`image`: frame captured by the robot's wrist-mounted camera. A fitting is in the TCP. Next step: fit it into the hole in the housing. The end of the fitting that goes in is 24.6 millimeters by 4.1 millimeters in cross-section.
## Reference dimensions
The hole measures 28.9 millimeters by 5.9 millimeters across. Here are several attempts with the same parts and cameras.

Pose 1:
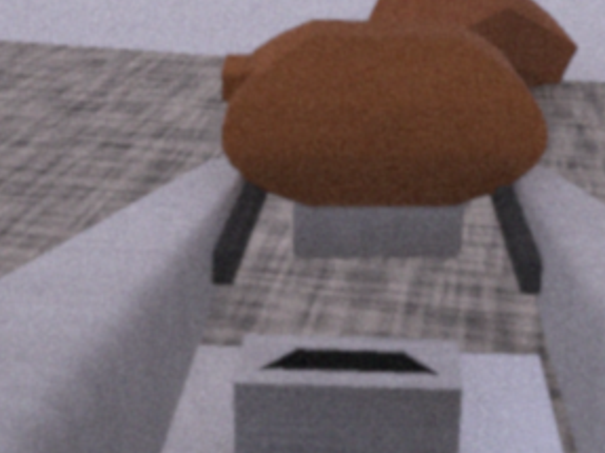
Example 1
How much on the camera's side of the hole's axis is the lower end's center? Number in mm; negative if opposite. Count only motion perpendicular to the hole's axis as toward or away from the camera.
5.8
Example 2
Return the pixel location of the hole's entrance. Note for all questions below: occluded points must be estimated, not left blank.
(349, 360)

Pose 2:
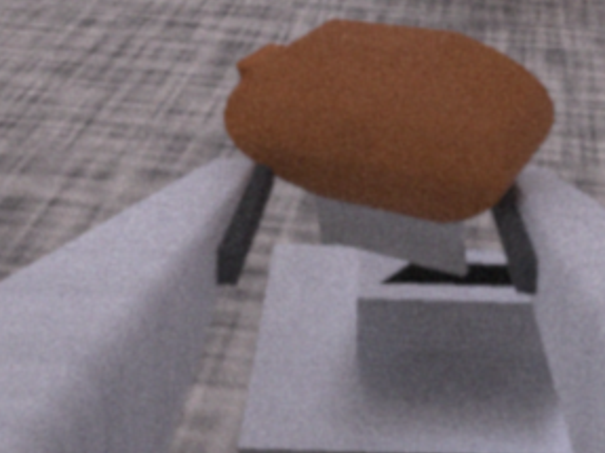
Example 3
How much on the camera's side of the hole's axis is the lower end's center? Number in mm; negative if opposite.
13.4
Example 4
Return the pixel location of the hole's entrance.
(464, 274)
